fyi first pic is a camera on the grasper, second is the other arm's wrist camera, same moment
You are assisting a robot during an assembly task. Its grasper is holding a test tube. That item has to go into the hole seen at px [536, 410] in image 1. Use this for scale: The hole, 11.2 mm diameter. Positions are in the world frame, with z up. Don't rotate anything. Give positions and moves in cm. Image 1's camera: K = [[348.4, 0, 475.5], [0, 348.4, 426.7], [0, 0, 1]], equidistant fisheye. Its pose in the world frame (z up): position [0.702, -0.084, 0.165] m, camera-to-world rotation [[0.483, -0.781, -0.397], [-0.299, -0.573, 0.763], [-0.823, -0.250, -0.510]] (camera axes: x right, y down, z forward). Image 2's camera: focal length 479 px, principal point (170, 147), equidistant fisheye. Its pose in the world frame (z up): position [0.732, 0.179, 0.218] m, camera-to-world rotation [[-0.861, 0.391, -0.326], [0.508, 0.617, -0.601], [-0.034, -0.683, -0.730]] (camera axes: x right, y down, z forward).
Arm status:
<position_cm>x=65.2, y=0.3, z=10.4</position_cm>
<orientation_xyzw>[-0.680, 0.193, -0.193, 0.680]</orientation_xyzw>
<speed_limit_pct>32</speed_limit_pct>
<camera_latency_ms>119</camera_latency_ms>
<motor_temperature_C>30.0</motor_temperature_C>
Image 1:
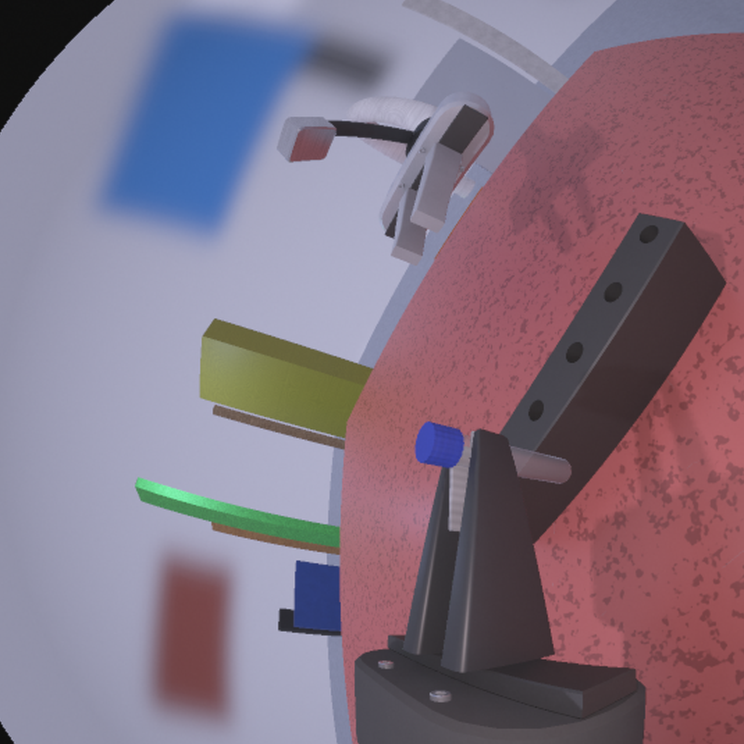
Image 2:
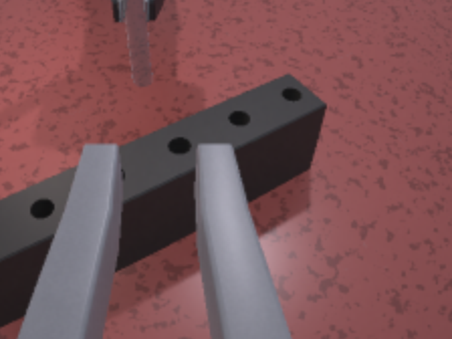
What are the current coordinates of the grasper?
x=65.2, y=0.3, z=10.4

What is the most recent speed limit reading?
32%

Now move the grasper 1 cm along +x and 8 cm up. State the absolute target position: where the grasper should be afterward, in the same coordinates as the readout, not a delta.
x=66.2, y=0.3, z=18.4

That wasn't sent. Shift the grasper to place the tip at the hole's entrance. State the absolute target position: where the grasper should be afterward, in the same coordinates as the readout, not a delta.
x=65.6, y=4.7, z=9.7
